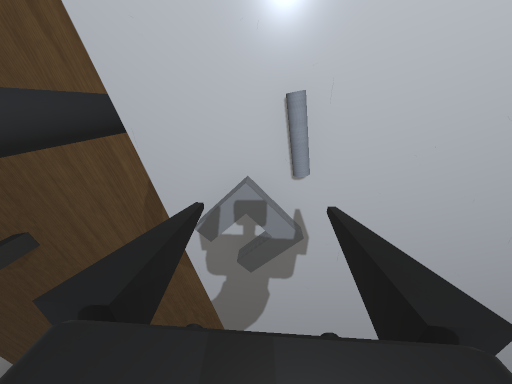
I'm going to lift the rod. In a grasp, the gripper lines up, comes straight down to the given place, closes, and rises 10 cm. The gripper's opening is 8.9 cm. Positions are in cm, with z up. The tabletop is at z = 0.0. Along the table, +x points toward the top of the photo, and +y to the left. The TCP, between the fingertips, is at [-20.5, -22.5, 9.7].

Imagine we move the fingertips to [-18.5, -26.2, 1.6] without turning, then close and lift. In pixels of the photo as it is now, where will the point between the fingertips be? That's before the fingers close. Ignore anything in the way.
[301, 153]

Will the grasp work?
No
